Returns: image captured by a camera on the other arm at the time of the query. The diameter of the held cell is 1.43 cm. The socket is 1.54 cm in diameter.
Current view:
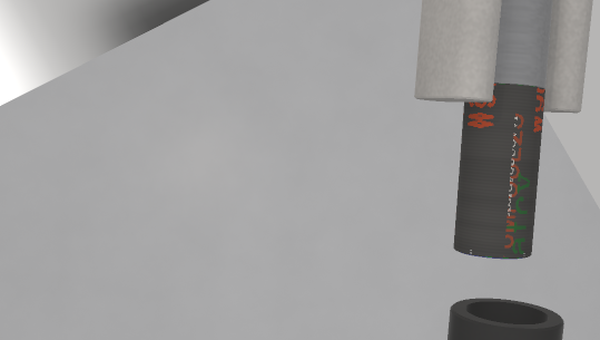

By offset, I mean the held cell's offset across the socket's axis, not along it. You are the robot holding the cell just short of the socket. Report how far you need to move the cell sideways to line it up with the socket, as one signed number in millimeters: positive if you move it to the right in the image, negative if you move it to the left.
+4 mm

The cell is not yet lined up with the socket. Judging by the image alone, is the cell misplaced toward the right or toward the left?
Toward the left

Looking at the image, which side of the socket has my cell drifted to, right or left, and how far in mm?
Left, 4 mm
